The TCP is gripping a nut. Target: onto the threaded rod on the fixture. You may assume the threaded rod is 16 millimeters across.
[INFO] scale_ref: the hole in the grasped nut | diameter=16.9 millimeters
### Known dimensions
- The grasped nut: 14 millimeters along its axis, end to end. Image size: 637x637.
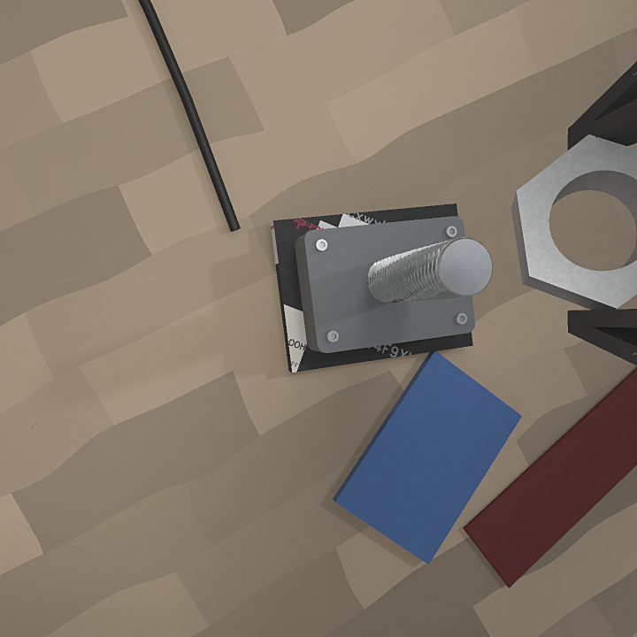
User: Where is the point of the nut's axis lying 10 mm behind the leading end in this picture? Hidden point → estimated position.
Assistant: (598, 224)

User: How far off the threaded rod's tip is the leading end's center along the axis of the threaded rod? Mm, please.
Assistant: 47.1 mm

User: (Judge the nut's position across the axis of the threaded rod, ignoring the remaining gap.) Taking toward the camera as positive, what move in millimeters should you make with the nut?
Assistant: 1.9 mm

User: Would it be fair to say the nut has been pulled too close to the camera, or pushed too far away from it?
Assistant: pushed

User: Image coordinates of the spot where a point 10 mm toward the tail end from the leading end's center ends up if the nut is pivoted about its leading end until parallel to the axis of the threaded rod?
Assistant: (624, 227)

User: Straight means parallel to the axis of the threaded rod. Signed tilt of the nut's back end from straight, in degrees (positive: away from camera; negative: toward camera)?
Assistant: -25°

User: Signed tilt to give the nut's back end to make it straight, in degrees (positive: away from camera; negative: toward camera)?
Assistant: +25°

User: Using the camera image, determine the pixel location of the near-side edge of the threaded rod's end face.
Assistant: (440, 271)

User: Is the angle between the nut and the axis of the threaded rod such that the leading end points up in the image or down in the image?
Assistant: down

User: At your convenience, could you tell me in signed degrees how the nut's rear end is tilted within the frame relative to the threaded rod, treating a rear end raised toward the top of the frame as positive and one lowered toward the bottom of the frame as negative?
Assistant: +8°

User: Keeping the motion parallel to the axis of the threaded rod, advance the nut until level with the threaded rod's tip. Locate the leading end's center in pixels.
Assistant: (471, 258)

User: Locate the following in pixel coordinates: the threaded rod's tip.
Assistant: (466, 266)

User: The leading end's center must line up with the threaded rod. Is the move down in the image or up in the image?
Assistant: down

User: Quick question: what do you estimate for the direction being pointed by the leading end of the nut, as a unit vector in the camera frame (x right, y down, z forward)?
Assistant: [0.22, 0.05, 0.97]

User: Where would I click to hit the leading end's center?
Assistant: (587, 235)
